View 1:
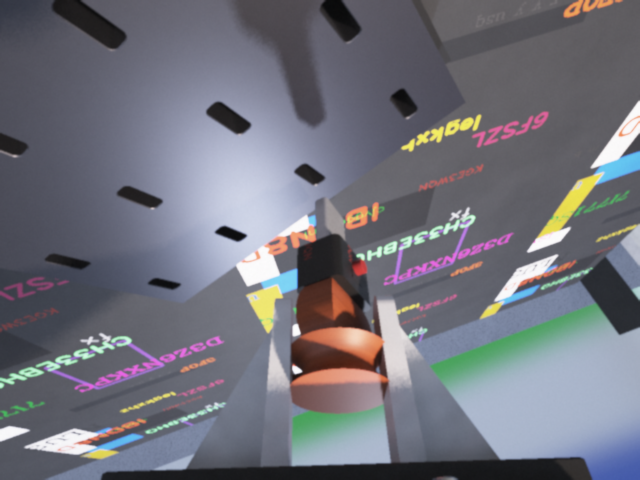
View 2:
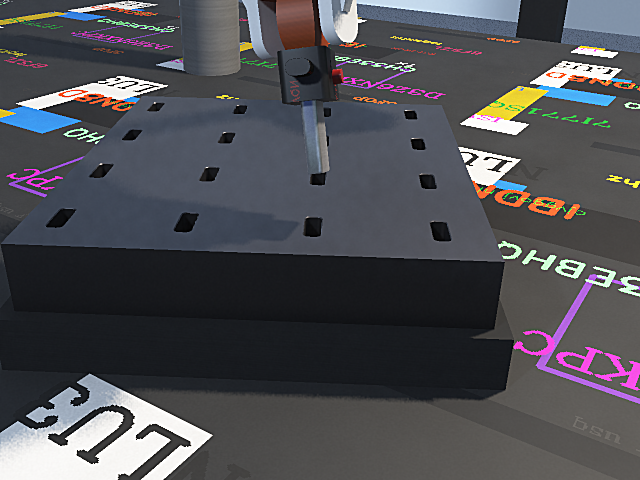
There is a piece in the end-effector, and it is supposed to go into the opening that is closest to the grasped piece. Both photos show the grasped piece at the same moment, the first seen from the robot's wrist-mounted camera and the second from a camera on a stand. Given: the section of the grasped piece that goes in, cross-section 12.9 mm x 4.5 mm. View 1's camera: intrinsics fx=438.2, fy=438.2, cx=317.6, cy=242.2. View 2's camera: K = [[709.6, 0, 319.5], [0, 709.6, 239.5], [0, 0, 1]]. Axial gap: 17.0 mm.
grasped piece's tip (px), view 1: (329, 210)
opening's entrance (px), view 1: (310, 175)
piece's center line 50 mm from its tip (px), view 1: (338, 354)
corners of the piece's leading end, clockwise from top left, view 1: (314, 201), (325, 196), (344, 220), (332, 224)
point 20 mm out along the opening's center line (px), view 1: (329, 221)
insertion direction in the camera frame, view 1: [-0.32, -0.81, 0.49]
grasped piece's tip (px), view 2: (319, 172)
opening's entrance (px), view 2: (312, 226)
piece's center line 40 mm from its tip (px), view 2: (304, 30)
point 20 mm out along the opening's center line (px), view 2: (314, 163)
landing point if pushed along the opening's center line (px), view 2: (317, 225)
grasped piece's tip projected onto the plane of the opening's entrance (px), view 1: (312, 171)
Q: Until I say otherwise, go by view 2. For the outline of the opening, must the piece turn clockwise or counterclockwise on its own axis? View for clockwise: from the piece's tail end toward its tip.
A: counterclockwise
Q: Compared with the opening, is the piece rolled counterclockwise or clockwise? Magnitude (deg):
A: clockwise, 7.4 deg
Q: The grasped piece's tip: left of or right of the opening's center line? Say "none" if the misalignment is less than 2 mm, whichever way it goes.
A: none
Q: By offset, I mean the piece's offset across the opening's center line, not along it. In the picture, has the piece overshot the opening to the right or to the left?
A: It has overshot to the right.
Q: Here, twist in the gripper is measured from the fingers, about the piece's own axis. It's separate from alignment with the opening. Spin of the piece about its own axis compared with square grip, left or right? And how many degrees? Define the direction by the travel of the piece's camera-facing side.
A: right, 29.0 deg
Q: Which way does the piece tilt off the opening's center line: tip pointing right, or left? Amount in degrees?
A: right, 7.0 deg
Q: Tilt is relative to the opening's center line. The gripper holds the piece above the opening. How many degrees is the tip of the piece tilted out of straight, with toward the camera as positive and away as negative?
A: +19.1°
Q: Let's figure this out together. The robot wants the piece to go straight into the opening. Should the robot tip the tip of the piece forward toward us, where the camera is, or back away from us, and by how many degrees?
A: Back away from us, 19.1 degrees.
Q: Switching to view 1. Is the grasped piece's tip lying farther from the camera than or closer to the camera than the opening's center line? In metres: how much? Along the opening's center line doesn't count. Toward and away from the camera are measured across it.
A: closer, 0.0012 m
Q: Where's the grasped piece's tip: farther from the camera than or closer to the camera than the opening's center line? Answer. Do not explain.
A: closer
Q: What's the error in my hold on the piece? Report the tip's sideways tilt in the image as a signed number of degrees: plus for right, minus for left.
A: 13.8°
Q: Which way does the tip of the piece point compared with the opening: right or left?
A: Right
